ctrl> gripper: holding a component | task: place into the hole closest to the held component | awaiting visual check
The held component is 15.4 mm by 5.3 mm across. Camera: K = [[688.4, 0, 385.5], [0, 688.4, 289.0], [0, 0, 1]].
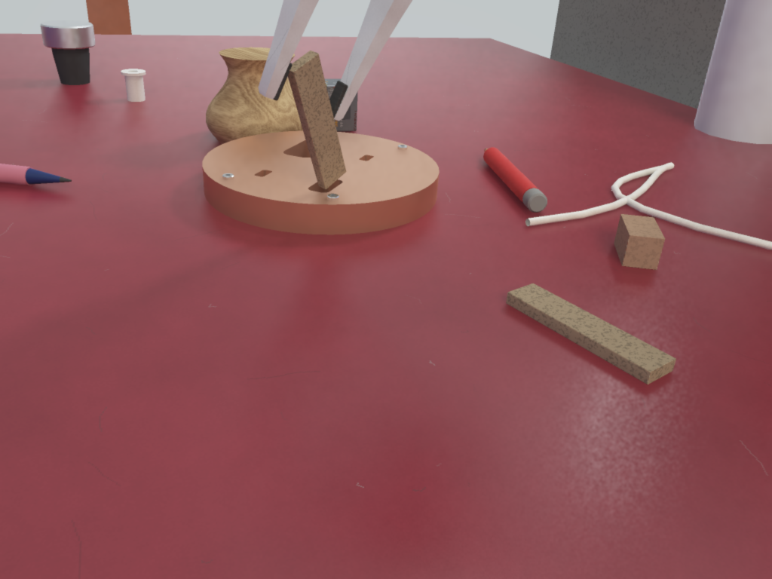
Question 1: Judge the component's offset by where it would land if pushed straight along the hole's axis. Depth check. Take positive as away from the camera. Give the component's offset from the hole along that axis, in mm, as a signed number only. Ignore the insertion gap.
-2.8
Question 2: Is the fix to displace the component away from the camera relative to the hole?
Yes
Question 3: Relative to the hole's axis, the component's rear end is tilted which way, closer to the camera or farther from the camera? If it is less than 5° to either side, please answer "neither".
closer
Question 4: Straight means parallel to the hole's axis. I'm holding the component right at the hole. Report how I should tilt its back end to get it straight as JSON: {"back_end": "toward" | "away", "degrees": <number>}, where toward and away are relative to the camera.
{"back_end": "away", "degrees": 22.1}
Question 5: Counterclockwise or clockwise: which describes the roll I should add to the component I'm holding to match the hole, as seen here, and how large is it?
Counterclockwise, 19.8°.
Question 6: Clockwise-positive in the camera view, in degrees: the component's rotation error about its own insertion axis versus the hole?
19.8°
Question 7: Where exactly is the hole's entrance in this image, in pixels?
(325, 185)
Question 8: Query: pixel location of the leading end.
(332, 178)
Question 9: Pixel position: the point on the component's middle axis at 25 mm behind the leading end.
(322, 138)
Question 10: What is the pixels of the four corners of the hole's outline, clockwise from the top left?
(305, 189), (324, 177), (345, 180), (326, 193)
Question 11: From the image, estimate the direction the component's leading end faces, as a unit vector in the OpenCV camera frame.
[0.14, 0.63, 0.76]
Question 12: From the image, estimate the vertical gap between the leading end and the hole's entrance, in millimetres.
4.4
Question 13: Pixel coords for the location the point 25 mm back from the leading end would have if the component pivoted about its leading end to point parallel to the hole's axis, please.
(333, 128)
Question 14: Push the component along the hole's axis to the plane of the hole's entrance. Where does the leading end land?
(332, 187)
